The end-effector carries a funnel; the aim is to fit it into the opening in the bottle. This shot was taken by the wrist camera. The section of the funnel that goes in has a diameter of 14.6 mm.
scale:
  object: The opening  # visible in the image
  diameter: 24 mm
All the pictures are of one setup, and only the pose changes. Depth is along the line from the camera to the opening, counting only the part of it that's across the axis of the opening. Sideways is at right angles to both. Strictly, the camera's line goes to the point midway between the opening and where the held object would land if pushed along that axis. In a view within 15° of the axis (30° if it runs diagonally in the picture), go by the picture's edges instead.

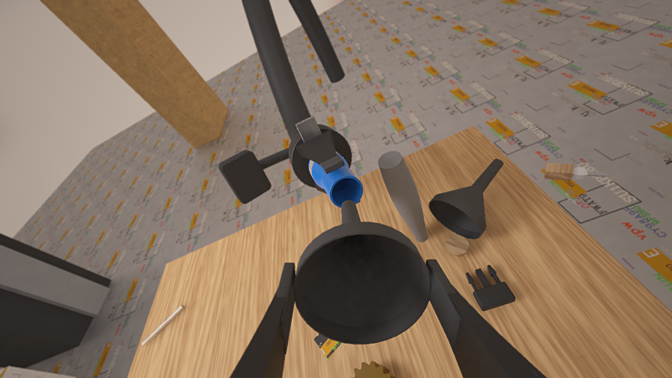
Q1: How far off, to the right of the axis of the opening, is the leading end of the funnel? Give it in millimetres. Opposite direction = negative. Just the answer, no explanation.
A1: +0.7
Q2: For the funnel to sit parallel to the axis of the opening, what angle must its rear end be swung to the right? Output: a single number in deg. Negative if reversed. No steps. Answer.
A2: +13
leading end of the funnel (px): (348, 206)
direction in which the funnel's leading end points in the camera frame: [0.00, -0.33, 0.94]

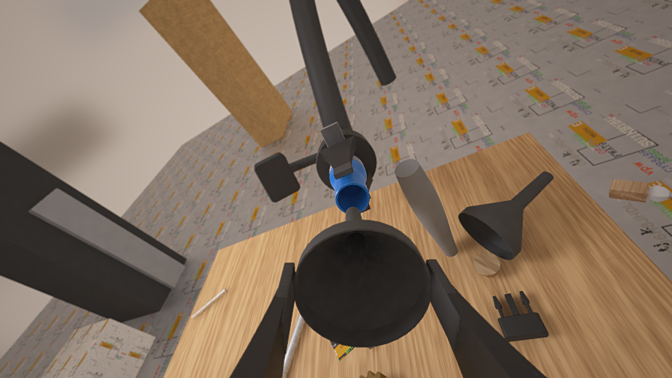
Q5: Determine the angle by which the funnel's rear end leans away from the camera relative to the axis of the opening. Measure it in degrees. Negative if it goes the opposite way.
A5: -4
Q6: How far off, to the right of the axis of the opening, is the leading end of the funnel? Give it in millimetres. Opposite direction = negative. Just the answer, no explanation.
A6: -1.9
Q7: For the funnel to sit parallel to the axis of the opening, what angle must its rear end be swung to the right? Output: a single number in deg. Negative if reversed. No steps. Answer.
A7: +1
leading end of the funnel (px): (353, 213)
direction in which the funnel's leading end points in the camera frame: [0.04, -0.26, 0.96]

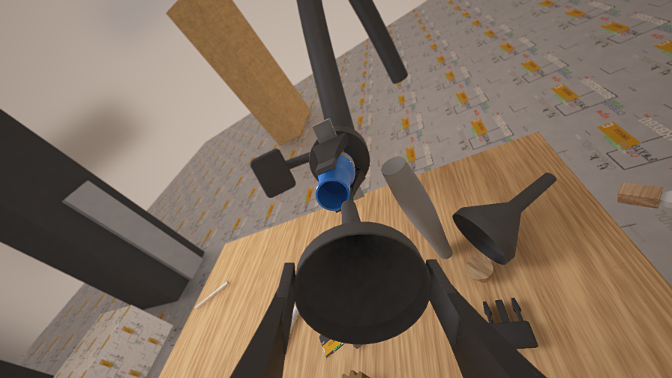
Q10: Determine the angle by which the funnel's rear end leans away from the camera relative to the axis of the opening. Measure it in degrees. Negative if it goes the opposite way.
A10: 0
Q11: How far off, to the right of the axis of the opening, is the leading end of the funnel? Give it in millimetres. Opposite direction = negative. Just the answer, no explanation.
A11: +13.4
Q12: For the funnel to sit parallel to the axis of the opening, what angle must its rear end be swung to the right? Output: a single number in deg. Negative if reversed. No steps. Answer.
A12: -4
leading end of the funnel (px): (348, 206)
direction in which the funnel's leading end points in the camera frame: [0.00, -0.33, 0.94]

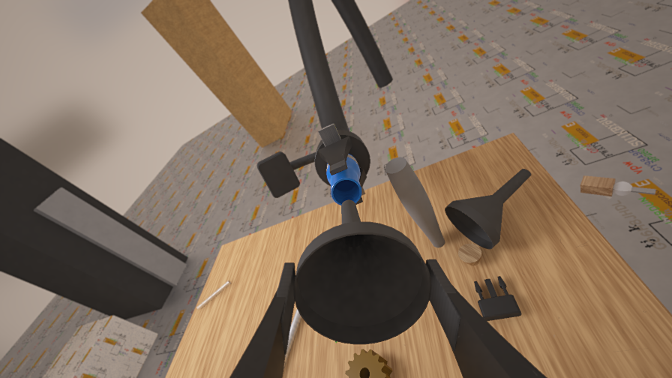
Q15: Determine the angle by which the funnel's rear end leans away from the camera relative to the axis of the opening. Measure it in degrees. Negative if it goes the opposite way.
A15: 0
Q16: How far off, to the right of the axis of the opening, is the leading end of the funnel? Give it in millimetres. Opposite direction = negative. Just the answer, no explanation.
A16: 0.0
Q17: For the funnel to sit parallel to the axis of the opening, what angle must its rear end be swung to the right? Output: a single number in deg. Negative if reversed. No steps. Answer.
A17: 0
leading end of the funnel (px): (348, 206)
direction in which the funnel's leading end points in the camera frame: [0.00, -0.33, 0.94]

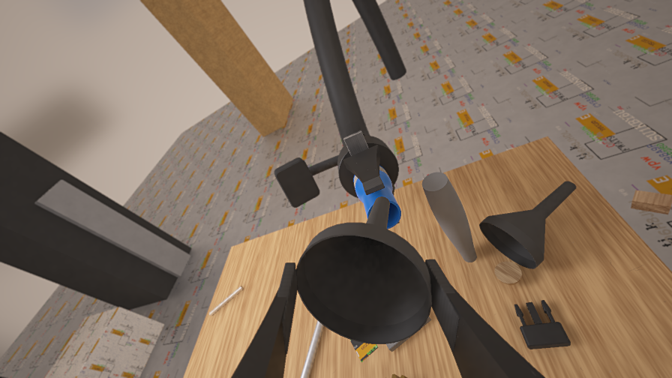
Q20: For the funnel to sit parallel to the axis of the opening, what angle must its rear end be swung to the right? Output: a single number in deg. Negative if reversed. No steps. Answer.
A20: +15
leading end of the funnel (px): (382, 203)
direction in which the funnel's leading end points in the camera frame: [0.28, -0.36, 0.89]

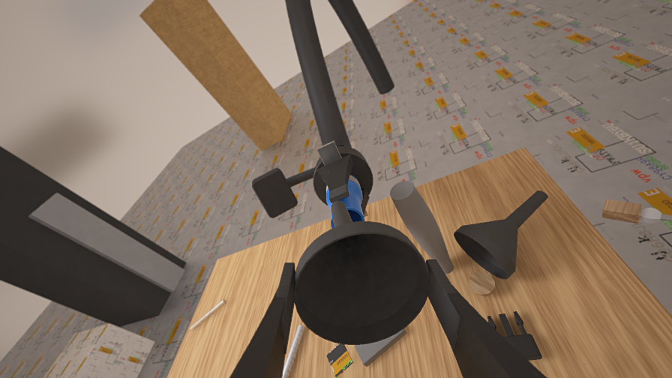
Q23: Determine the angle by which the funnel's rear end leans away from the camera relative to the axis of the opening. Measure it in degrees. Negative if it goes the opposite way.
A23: +1
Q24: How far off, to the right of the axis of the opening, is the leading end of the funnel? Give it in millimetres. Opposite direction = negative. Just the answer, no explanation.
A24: -6.2
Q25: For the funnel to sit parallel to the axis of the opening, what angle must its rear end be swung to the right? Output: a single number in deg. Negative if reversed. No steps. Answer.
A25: -5
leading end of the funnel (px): (338, 207)
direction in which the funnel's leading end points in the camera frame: [-0.10, -0.32, 0.94]

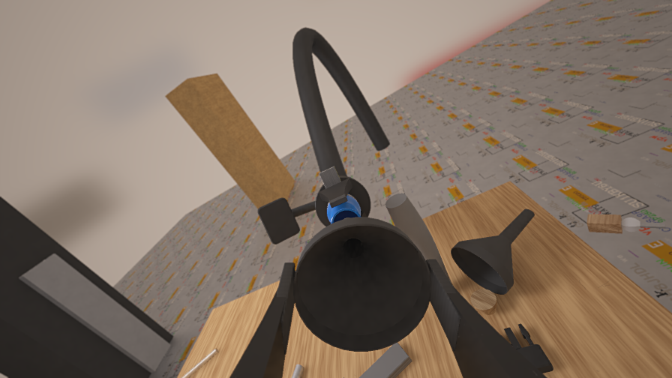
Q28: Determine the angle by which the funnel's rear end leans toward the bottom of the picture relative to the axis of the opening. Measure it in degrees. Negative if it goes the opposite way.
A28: +5
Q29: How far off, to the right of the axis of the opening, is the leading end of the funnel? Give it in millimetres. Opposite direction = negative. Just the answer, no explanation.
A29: 0.0
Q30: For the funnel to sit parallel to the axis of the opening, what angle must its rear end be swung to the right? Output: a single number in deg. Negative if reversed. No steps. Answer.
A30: 0
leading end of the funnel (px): (348, 224)
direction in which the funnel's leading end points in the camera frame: [-0.01, -0.16, 0.99]
